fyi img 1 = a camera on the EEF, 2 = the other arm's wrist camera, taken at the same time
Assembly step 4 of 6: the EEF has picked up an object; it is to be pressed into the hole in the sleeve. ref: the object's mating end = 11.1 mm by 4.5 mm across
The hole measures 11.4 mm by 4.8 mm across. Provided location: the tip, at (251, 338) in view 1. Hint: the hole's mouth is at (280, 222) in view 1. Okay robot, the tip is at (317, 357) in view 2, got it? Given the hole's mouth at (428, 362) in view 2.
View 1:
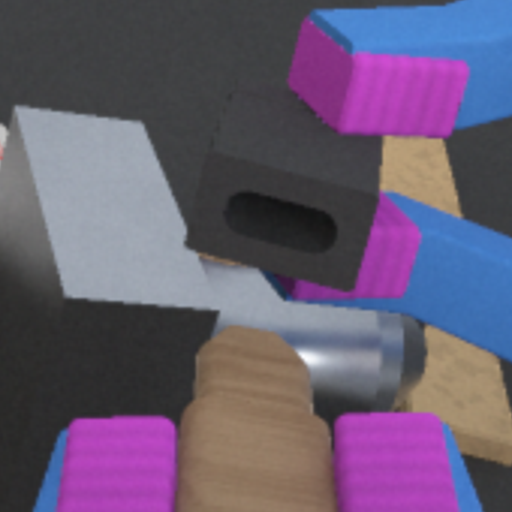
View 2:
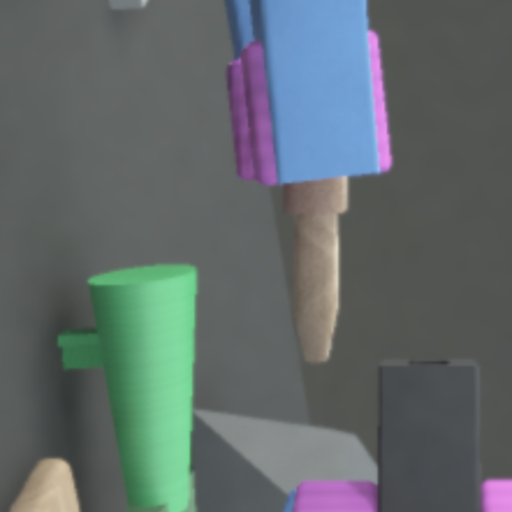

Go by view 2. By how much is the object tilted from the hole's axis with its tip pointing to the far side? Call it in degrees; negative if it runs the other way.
8
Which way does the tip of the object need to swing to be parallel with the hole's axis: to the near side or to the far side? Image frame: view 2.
near side
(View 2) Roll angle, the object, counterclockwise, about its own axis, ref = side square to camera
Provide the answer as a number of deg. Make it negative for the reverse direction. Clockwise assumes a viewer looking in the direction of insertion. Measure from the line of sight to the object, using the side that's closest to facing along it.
-4
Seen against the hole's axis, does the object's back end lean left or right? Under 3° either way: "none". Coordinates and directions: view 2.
none
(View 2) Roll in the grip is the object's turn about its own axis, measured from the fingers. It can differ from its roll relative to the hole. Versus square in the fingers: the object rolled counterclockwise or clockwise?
clockwise
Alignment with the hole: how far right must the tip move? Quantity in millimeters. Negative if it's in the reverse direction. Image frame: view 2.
13
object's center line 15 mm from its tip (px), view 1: (254, 425)
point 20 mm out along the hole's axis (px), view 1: (258, 319)
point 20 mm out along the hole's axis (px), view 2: (428, 188)
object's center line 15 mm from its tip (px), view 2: (316, 226)
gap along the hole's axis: 1 mm
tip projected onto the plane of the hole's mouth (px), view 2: (317, 362)
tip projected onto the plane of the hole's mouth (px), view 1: (252, 335)
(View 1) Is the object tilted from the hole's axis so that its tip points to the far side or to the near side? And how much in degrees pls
1° to the near side
